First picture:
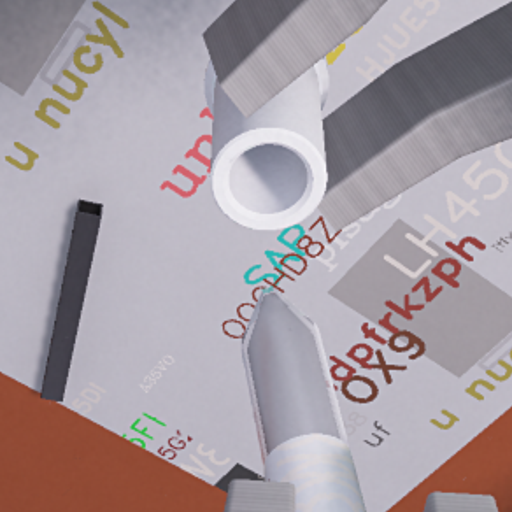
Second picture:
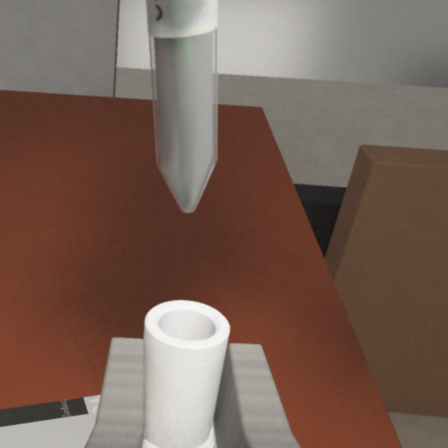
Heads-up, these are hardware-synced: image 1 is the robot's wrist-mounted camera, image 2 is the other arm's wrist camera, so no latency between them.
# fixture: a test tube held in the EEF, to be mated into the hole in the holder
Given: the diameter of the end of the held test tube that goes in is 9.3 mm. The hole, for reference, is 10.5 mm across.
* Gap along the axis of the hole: 21.1 mm
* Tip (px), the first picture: [269, 295]
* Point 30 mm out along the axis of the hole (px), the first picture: [270, 323]
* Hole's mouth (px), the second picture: [187, 321]
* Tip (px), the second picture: [188, 209]
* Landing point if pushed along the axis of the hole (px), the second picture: [175, 316]

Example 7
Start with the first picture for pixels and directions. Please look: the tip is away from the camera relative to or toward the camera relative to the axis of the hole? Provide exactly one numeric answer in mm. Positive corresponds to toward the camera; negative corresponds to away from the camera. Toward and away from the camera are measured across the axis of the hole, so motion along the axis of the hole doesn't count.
-2.6
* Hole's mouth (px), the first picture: [268, 182]

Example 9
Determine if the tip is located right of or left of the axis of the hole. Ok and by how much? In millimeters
Left, 0.1 mm
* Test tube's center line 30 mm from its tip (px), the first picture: [312, 484]
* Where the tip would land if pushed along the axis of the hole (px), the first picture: [268, 200]
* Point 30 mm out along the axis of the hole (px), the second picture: [209, 160]

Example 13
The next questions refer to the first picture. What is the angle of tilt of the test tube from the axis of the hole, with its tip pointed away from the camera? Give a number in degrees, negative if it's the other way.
-5

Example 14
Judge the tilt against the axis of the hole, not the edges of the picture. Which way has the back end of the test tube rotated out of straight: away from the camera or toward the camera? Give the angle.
Away from the camera, 5°
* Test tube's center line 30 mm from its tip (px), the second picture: [181, 6]

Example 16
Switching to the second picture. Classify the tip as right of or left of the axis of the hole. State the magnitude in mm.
Left, 2.3 mm

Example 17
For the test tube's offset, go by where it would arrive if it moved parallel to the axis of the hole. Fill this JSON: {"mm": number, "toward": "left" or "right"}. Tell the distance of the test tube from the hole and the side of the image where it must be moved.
{"mm": 2.3, "toward": "right"}
